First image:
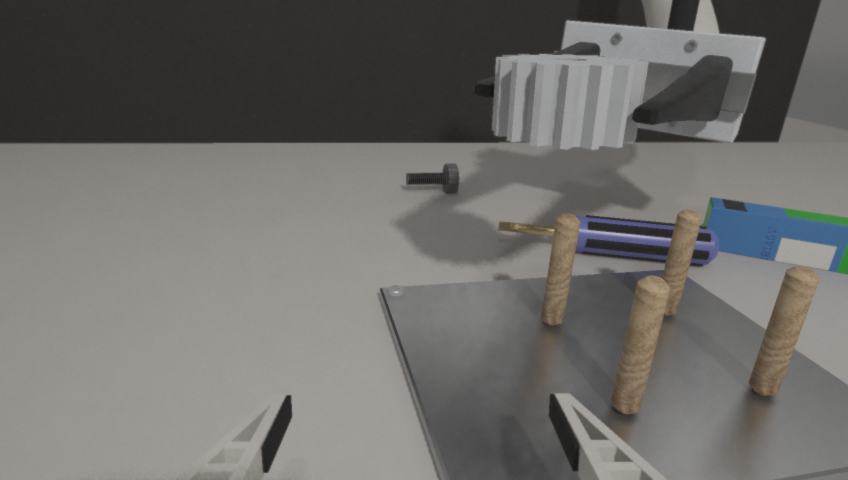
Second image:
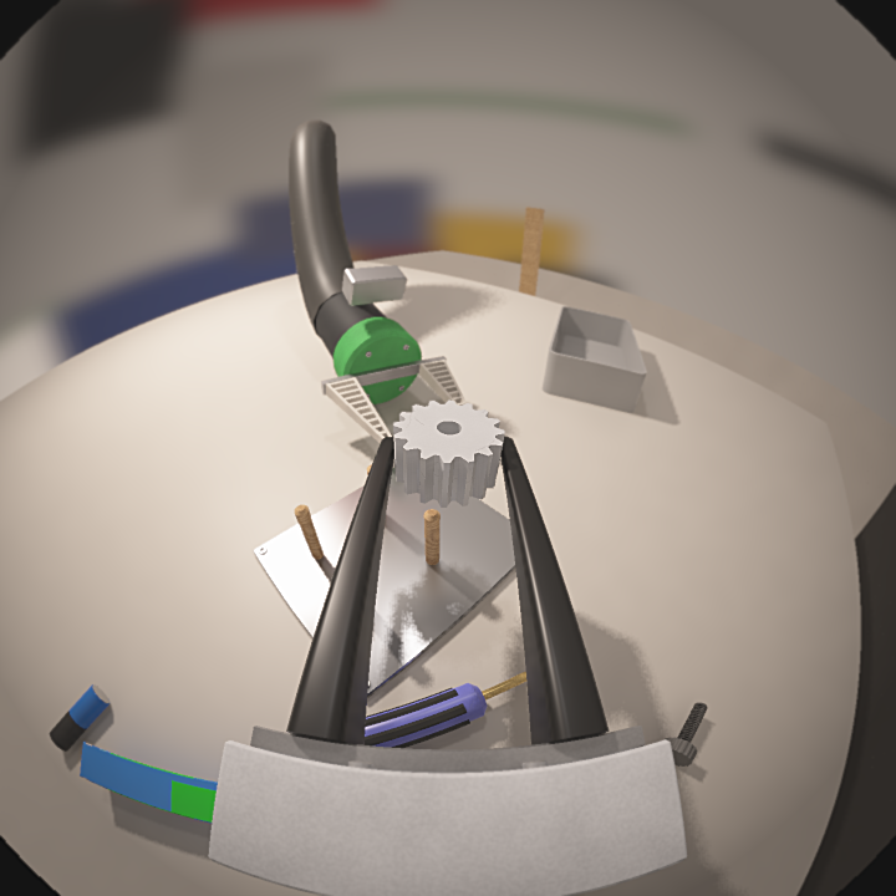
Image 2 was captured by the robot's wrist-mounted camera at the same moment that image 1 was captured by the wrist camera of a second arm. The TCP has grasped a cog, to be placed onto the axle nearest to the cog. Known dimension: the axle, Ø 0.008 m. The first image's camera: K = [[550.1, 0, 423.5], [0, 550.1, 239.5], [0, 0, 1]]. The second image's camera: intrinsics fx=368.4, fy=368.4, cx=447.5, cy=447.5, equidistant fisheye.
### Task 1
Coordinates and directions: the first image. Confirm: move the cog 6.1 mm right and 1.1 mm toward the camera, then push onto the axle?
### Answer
Not yet. Tilt the cog's tail end 2.2° right, pivoting on its leading end. Then make that move, and push it straight on.
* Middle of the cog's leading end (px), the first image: (562,133)
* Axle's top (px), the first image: (568,215)
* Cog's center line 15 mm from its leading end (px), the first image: (567,85)
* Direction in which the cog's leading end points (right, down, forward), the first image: [-0.01, 0.92, 0.38]
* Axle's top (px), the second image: (432,512)
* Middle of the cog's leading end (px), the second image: (446,470)
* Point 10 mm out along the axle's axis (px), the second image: (432,498)
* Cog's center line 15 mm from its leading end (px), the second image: (448,443)
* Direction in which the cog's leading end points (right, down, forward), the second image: [-0.06, 0.80, 0.60]
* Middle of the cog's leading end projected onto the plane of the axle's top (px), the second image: (444,511)
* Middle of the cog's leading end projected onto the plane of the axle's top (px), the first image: (550,212)
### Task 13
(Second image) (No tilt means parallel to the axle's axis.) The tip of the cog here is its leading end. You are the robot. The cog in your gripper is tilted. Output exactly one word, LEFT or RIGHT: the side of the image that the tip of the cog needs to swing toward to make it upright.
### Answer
RIGHT
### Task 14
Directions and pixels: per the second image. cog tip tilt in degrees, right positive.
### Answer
-1.9
